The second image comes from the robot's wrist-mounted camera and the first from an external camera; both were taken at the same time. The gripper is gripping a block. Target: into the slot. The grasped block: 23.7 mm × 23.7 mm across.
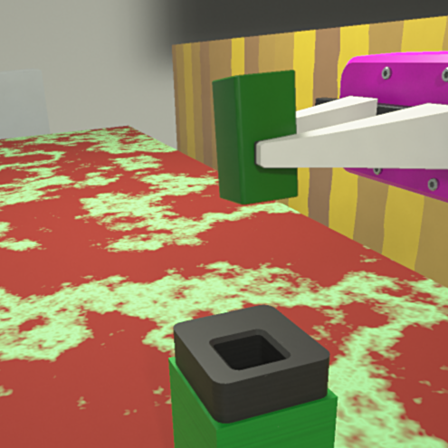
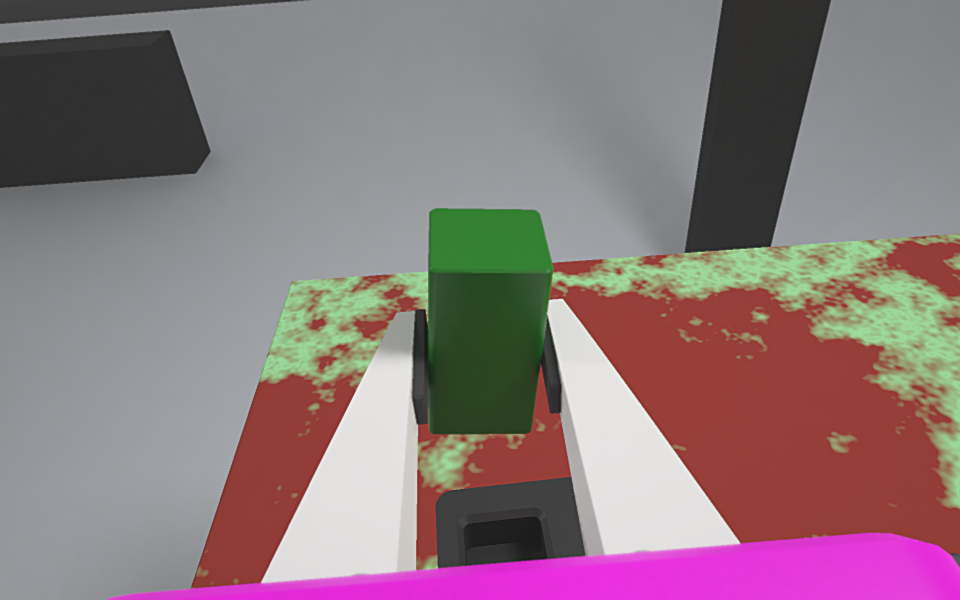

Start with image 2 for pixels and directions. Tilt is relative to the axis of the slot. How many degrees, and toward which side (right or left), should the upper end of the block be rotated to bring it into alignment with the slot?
6° to the left
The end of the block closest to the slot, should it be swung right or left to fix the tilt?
It should be swung right.
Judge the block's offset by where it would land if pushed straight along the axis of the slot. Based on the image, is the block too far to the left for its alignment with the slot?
Yes
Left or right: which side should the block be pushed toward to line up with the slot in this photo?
right
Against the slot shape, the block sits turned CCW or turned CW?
CW
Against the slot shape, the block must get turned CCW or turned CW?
CCW
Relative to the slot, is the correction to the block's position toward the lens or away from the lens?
Away from the lens
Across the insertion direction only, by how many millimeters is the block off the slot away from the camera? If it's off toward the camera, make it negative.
-2.0 mm
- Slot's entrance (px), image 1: (248, 348)
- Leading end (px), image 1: (257, 197)
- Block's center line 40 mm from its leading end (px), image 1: (252, 91)
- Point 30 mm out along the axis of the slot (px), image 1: (248, 287)
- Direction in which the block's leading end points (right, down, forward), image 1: [0.11, 0.95, 0.28]
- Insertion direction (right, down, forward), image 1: [0.07, 0.92, 0.38]
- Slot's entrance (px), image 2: (505, 551)
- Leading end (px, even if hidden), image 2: (478, 398)
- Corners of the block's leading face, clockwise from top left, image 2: (431, 366), (520, 365), (530, 433), (430, 434)
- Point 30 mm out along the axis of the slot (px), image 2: (501, 492)
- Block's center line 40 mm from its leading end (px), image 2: (486, 260)
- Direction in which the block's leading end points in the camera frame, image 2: [-0.04, 0.80, 0.60]
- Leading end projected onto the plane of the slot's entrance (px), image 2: (493, 558)
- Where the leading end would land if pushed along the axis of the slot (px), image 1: (256, 351)
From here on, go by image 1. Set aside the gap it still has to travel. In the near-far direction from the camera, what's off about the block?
It's too near the camera.
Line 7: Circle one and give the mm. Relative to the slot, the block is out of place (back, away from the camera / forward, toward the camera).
Forward, toward the camera, 2.6 mm
